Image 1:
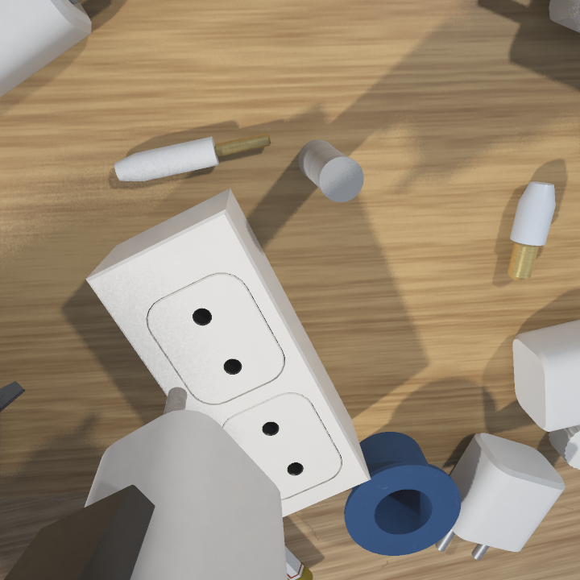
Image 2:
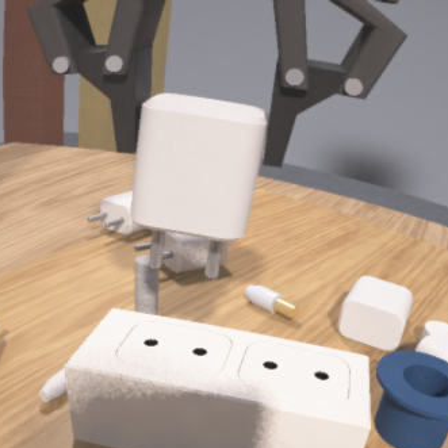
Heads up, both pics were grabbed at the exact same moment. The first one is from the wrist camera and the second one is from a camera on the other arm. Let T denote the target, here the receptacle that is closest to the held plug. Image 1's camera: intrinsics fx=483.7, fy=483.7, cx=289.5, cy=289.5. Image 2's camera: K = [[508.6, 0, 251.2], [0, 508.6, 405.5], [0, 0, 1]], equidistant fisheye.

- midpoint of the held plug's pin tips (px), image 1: (202, 419)
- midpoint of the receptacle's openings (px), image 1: (217, 342)
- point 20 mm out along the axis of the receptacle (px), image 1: (213, 377)
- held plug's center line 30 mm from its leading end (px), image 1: (189, 528)
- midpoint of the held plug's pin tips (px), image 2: (183, 270)
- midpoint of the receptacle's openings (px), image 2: (175, 347)
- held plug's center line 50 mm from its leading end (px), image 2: (205, 122)
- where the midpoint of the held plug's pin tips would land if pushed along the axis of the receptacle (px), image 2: (178, 352)
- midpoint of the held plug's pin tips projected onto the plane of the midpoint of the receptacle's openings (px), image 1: (211, 353)
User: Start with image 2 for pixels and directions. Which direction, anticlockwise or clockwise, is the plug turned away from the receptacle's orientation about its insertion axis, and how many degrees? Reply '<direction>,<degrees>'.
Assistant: anticlockwise,7
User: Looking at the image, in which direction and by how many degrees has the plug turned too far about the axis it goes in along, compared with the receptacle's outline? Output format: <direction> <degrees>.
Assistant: counterclockwise 7
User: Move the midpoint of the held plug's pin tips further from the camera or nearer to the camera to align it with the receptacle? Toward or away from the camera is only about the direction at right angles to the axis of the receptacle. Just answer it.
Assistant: further
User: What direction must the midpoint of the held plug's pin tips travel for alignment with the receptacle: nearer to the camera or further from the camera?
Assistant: further
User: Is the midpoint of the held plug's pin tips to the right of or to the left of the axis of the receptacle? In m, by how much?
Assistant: right, 0.0014 m
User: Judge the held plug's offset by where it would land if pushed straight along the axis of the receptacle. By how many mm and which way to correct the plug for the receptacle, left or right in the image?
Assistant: 1.4 mm left
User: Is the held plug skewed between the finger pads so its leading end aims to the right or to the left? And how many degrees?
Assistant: left, 4 degrees
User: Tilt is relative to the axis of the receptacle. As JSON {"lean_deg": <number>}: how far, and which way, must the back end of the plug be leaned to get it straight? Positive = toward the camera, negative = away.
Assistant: {"lean_deg": -3}
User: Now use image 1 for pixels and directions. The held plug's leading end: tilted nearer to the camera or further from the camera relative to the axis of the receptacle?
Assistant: nearer
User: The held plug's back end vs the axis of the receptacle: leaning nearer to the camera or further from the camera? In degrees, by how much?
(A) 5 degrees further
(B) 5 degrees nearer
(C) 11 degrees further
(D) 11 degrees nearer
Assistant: A
